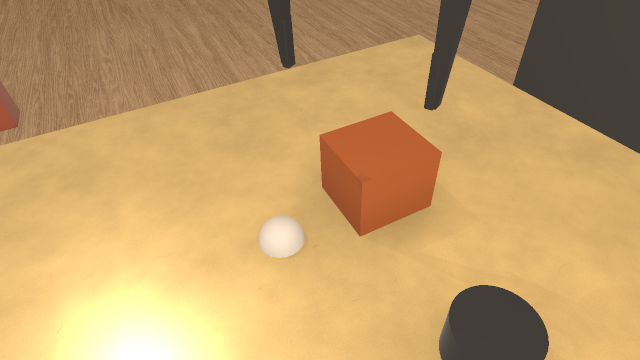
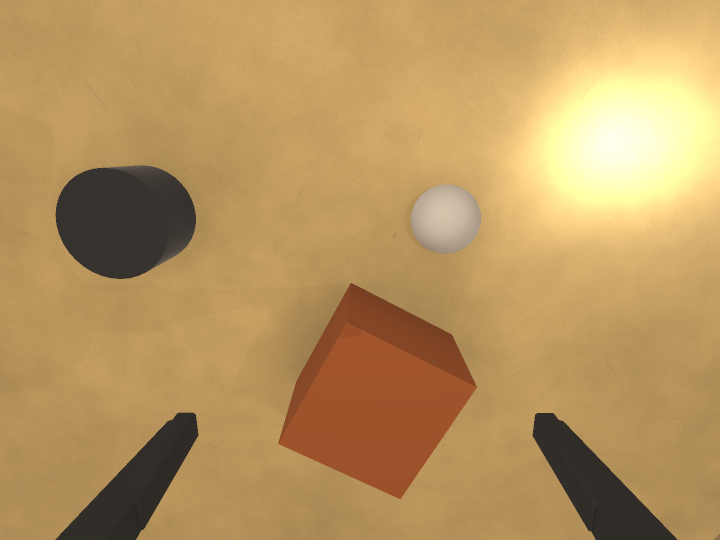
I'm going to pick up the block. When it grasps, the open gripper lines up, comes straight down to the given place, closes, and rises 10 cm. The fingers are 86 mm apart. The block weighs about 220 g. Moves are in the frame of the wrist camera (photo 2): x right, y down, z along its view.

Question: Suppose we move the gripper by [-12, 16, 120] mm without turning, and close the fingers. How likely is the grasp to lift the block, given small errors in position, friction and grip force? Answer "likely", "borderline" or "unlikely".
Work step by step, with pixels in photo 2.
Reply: Open fingertips: [258, 373] and [419, 373]
Their height above the table: 18 mm
Way in: a finger hits the block at [431, 421].
Answer: unlikely

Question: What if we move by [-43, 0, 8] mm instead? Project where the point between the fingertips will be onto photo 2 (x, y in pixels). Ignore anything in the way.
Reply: [208, 413]

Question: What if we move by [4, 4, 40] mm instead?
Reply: [375, 393]
